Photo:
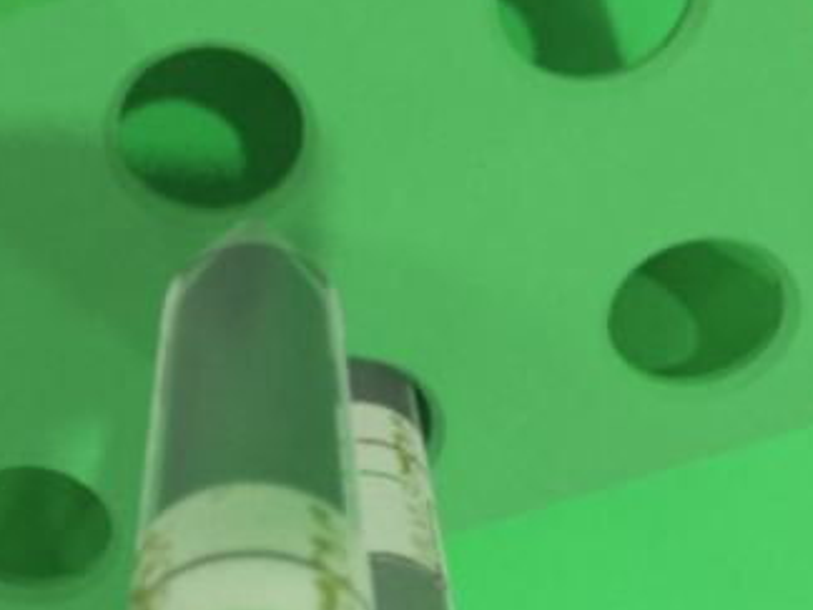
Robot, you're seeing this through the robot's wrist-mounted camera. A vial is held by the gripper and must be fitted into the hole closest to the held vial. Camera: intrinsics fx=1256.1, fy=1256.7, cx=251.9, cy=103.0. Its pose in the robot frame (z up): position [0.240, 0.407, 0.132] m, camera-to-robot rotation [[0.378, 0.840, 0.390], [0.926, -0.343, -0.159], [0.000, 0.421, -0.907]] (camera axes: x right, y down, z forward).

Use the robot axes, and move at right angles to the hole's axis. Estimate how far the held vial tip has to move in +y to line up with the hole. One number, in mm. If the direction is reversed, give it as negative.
-1
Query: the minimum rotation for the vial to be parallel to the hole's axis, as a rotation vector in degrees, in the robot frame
[0, 0, 0]
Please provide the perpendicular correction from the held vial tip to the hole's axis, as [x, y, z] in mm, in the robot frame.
[-10.1, -0.9, 0.0]
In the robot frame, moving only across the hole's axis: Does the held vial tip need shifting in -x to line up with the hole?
yes
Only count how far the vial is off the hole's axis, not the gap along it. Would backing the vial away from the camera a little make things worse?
Yes
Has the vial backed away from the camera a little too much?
Yes
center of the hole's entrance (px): (210, 139)
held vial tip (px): (252, 236)
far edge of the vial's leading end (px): (251, 253)
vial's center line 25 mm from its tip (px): (251, 373)
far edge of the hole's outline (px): (208, 221)
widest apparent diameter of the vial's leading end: 40 px
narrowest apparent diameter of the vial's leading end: 34 px
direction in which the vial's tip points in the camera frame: [0.00, -0.42, 0.91]
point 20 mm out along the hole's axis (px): (204, 229)
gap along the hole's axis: 6 mm
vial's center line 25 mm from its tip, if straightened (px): (251, 373)
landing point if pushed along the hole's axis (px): (252, 208)
